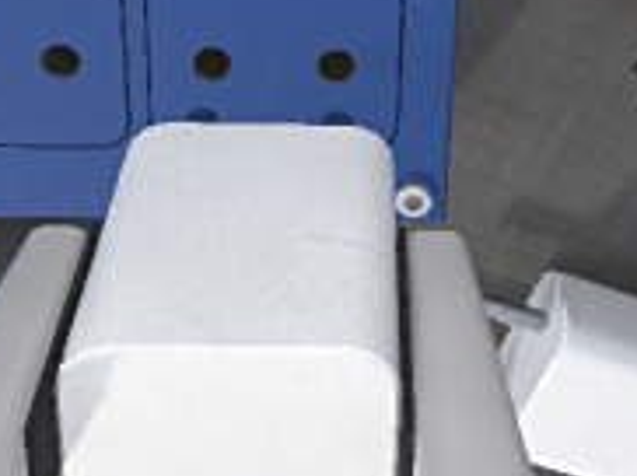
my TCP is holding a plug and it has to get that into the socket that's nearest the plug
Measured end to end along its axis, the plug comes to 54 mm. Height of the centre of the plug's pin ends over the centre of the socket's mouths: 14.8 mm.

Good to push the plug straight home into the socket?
Yes. It's lined up and straight, so slide it straight in.

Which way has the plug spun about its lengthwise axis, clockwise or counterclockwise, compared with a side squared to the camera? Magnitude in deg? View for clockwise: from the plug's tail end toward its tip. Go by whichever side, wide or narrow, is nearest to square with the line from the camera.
counterclockwise, 6°
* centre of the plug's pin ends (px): (270, 119)
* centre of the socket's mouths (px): (274, 65)
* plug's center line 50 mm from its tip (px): (233, 399)
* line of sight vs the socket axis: 32°
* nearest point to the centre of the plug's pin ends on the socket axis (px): (267, 120)
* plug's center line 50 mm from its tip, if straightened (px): (234, 399)
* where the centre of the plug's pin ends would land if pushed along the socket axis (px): (277, 64)
